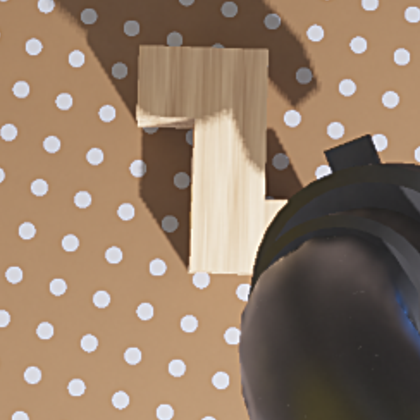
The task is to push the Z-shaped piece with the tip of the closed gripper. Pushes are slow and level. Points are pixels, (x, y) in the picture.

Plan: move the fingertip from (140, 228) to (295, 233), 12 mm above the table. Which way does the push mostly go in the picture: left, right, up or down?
right

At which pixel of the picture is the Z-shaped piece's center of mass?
(227, 163)

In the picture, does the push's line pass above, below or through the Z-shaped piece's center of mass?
Below it

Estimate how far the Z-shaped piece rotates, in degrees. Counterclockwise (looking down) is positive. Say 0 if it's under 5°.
45
